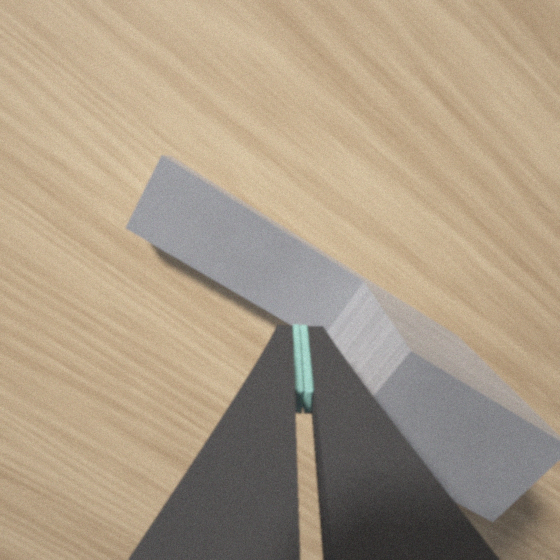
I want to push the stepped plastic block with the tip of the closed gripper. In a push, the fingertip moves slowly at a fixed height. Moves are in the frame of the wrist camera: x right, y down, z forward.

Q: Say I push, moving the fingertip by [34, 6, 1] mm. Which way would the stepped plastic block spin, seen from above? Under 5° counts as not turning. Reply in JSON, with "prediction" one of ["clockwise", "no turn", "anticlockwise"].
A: {"prediction": "clockwise"}

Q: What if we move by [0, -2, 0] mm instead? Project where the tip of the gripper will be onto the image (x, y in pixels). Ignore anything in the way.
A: [299, 325]

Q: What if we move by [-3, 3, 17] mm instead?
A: [288, 335]
